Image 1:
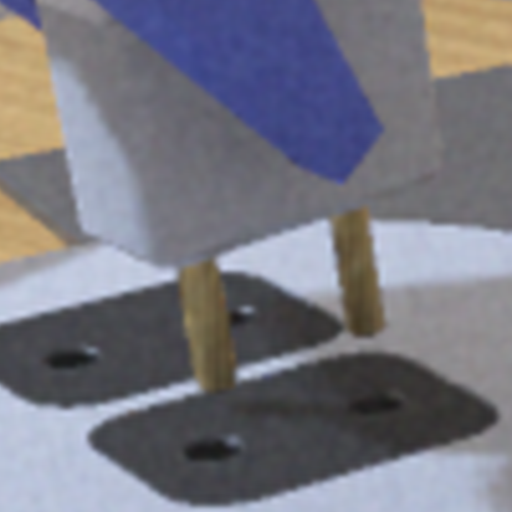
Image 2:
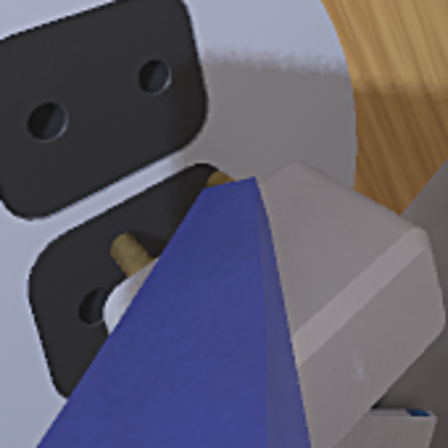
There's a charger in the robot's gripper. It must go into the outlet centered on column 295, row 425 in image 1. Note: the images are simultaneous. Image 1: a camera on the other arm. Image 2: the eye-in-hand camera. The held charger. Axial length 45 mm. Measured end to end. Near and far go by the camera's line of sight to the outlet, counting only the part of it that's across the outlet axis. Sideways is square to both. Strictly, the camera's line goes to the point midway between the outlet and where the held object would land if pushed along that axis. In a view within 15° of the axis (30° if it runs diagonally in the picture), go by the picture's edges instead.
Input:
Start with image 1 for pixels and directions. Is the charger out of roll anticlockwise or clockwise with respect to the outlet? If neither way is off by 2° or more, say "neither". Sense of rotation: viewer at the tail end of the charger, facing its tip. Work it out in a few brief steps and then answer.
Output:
Across its tip, its midline runs from (201, 392) to (382, 326)
Matched to the outlet, that would run from (195, 389) to (388, 329)
So it's rolled about 6° anticlockwise
=> anticlockwise

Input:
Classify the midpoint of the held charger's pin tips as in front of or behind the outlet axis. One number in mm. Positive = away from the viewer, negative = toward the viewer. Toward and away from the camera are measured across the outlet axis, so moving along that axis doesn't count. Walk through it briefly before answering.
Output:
Image 1: tip at (294, 358), outlet at (295, 425)
Image 2: tip at (171, 212), outlet at (147, 275)
Let g be the gap along the axis, d the offset away from image 1's camera, and s the offset to the right in image 1
s ≈ 0.8 mm
In image 1 it looks 7.1 mm out along the axis: 0.93 g + 0.38 d = 7.1
In image 2 it looks -3.9 mm out along the axis: 0.63 g - 0.51 d + 0.58 s = -3.9
Solving: g = 2.8 mm, d = 12.0 mm
=> 12.0

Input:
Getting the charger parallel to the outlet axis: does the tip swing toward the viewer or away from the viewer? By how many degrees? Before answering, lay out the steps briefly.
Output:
Tip at (294, 358)
20 mm back along its center line: (264, 183)
If it were straight, that would be at (268, 180)
The difference has a component of 2.0 px toward the viewer
At about 3.0 px/mm, that's 2.0 / 3.0 = 0.7 mm
Its tail end leans asin(0.7 / 20) = 2° that way, so its tip points away from the viewer
=> 2° toward
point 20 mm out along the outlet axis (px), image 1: (270, 244)
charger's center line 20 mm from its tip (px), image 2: (232, 269)
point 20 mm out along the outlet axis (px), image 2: (207, 338)
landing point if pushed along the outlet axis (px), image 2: (163, 206)
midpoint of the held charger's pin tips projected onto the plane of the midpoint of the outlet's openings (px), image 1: (297, 382)

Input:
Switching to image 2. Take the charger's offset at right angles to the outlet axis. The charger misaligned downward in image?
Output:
No

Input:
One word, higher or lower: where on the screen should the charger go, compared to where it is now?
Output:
lower
